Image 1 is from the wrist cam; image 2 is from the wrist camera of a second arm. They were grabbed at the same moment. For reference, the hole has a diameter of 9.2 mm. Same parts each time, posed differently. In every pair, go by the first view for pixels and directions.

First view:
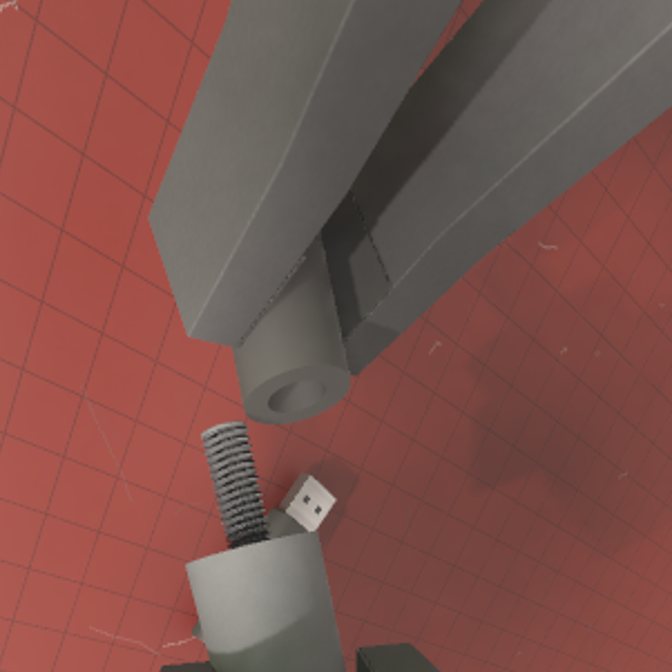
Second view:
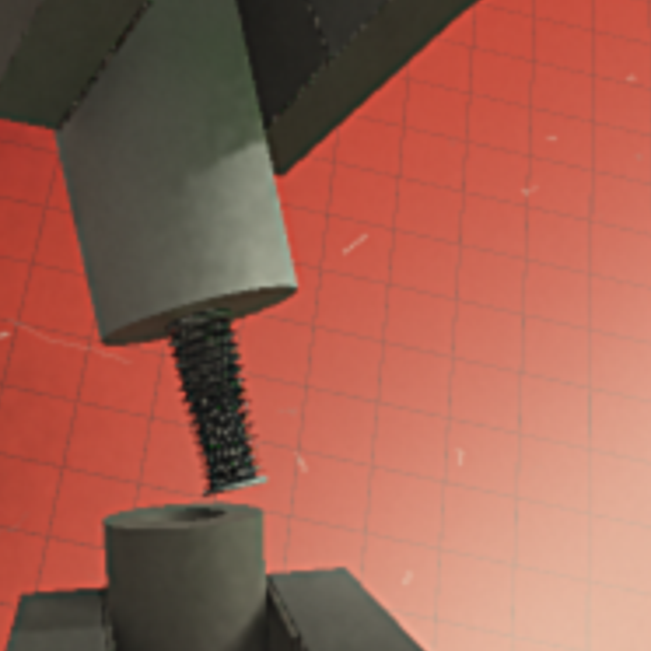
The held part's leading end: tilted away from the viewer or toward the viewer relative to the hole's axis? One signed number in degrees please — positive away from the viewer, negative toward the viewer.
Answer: -12.0
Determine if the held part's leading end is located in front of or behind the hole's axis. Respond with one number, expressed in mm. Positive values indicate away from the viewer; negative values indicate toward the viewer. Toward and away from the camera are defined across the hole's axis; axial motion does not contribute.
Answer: 2.4
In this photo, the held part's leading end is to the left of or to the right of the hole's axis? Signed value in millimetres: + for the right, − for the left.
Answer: -12.3
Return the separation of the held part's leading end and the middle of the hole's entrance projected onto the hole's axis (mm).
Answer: 0.9

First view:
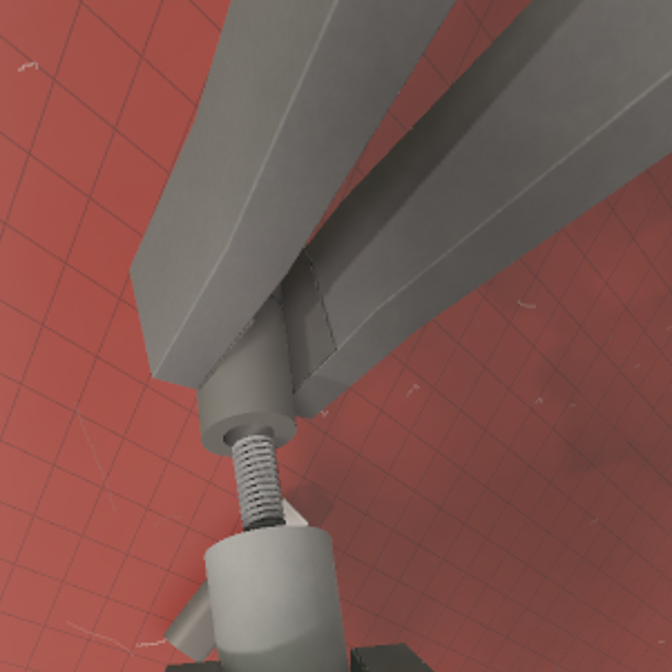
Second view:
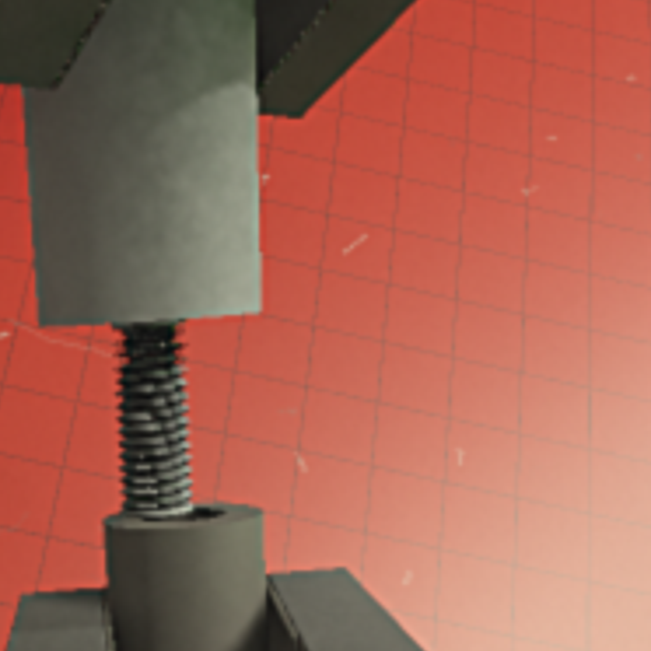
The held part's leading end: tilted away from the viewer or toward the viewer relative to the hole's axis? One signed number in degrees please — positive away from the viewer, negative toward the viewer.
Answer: 2.2
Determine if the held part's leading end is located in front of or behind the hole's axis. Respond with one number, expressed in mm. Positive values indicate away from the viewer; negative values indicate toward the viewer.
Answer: 3.1
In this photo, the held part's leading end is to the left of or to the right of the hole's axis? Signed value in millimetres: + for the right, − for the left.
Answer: 0.6
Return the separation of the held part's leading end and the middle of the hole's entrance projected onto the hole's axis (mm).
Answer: 0.3

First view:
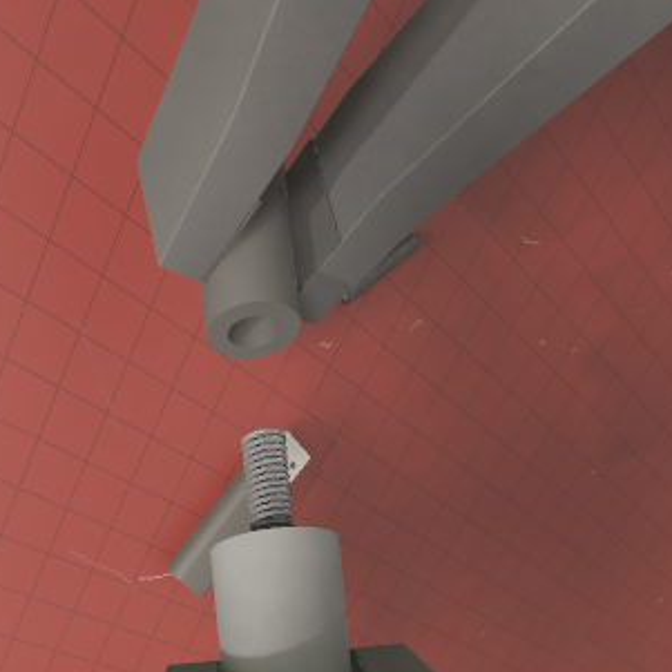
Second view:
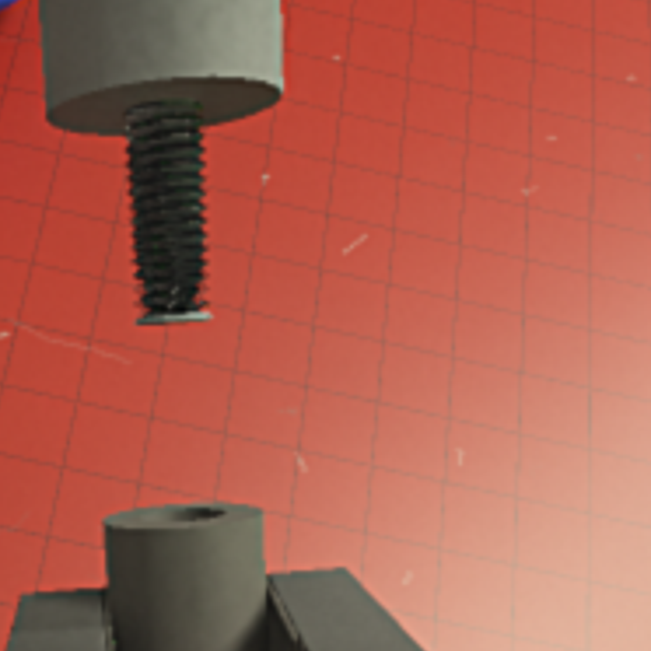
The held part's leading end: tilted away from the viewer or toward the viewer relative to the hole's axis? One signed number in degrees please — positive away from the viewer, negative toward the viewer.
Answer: 0.0
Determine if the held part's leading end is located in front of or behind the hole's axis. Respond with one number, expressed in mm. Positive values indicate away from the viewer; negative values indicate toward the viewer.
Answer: 0.0
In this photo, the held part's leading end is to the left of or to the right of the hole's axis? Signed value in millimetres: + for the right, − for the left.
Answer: 0.0
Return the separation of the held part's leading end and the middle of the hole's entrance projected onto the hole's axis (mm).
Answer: 19.4

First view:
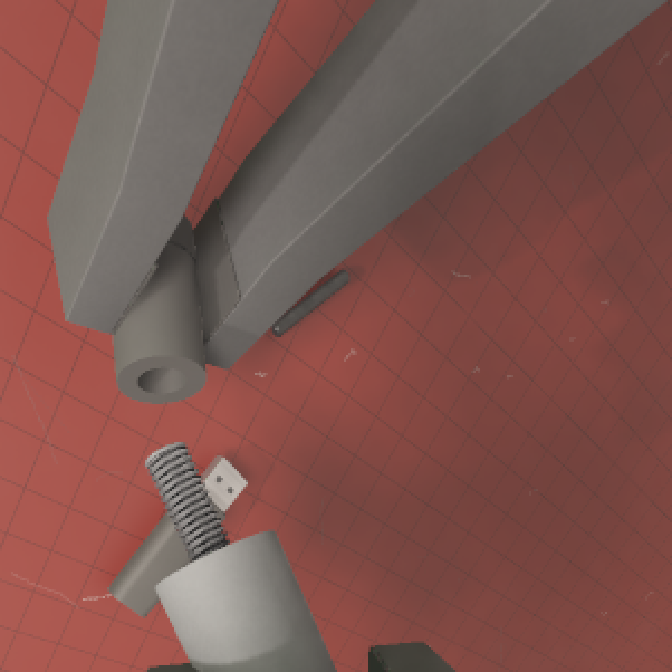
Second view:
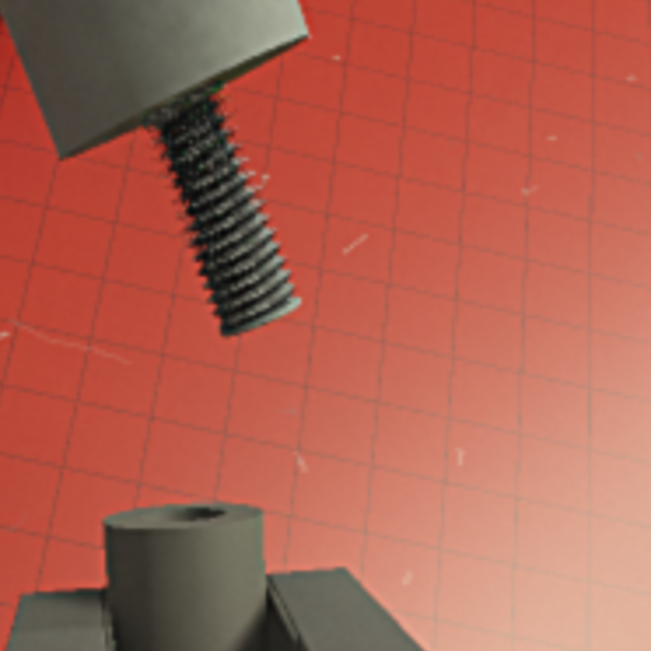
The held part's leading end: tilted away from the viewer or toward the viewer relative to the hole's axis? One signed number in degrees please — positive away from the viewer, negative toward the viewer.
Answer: -5.9
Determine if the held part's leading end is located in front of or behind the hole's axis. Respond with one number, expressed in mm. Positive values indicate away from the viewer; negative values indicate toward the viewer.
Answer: -11.8
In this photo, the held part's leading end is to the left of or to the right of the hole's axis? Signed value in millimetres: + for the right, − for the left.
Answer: -0.6
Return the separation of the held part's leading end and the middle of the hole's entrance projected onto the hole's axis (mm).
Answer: 18.8

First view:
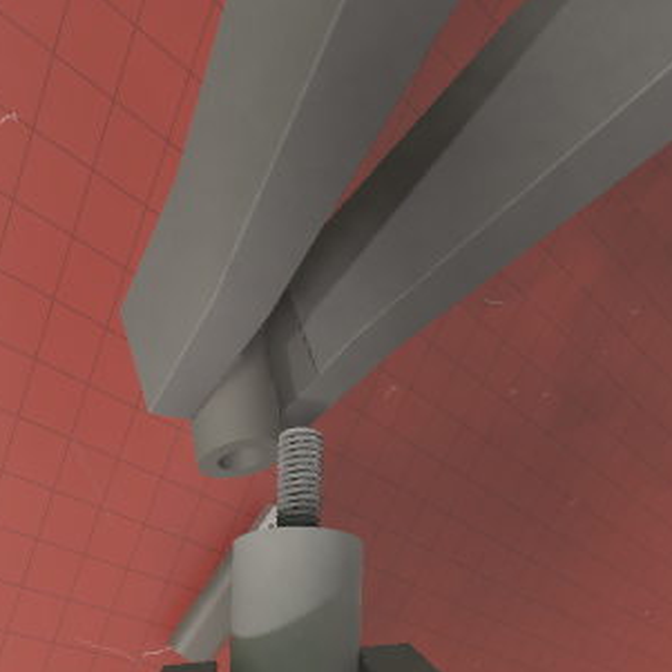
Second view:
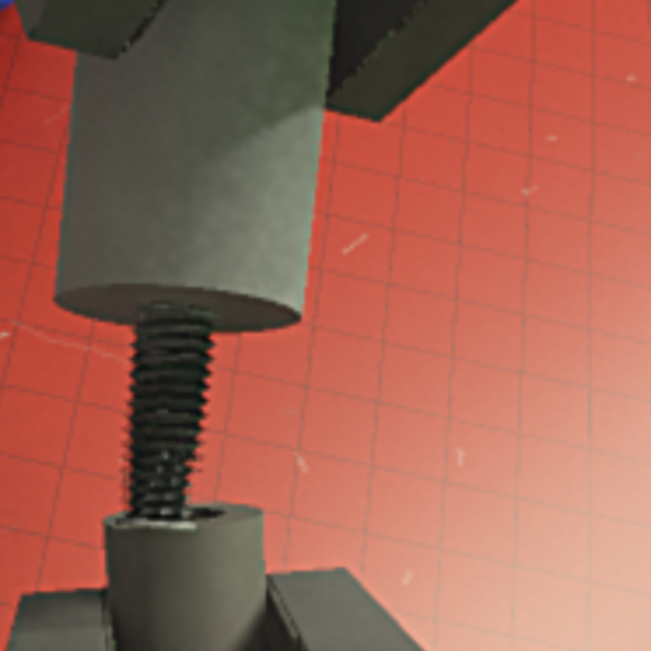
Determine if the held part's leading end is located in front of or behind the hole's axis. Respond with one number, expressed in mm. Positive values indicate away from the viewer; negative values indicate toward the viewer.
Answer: -6.2
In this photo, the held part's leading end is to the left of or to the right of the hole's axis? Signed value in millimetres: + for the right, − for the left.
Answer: 11.3
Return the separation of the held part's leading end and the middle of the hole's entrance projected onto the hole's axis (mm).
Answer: 0.9

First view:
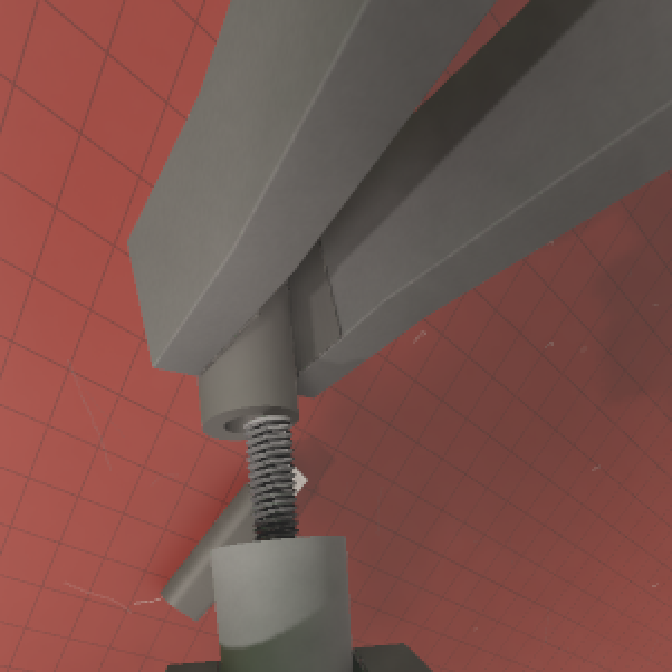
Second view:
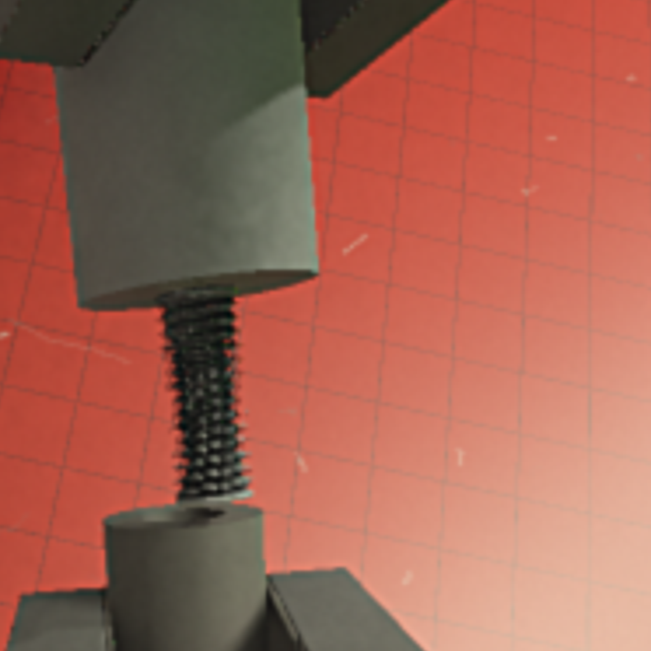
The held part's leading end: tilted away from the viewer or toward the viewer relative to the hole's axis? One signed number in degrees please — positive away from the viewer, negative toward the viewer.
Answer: -4.1
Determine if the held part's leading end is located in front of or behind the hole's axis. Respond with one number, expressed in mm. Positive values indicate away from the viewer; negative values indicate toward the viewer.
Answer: -7.1
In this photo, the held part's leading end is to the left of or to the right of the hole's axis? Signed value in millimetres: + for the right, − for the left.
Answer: 2.9
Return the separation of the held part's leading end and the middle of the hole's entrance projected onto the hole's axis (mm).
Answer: 2.3
